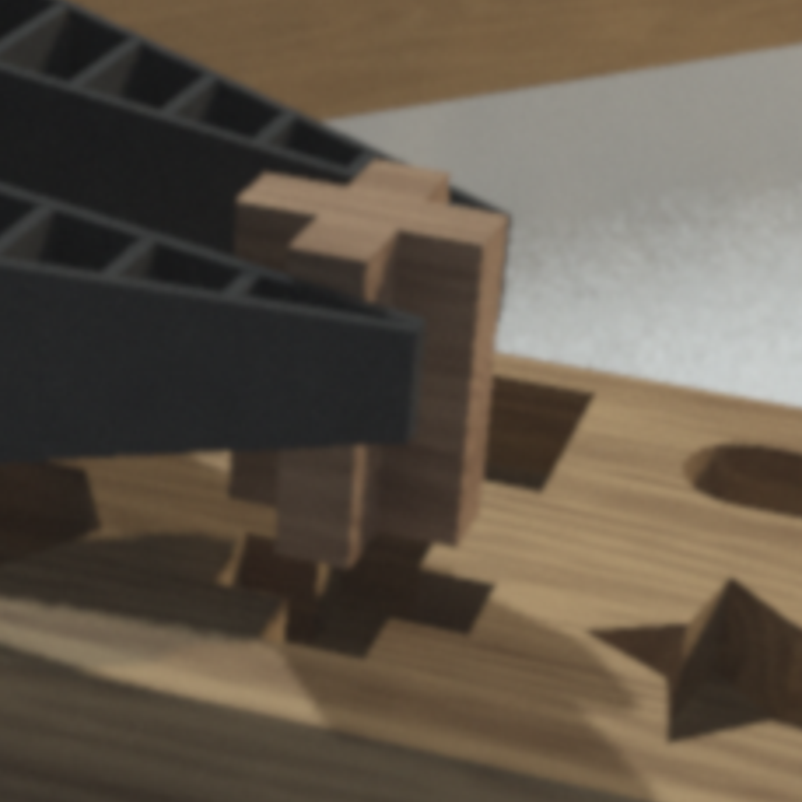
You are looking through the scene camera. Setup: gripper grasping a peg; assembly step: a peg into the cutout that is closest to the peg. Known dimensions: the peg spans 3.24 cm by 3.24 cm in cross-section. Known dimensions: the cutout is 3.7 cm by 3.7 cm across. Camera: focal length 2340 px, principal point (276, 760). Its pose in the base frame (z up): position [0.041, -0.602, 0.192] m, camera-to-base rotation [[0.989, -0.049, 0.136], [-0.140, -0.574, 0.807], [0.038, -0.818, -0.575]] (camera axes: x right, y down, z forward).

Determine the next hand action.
It's lined up and straight, so guide it straight in.

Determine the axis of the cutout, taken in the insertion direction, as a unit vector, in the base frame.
[0.00, 0.00, -1.00]

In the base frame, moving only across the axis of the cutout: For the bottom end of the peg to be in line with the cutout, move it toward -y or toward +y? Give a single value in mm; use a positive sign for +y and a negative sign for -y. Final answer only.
-0.6

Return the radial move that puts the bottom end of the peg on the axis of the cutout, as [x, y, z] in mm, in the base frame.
[0.6, -0.6, 0.0]
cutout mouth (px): (353, 582)
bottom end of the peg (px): (353, 506)
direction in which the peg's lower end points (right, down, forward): [-0.04, 0.82, 0.57]
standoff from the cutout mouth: 11.6 mm
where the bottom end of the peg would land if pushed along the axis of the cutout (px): (348, 580)
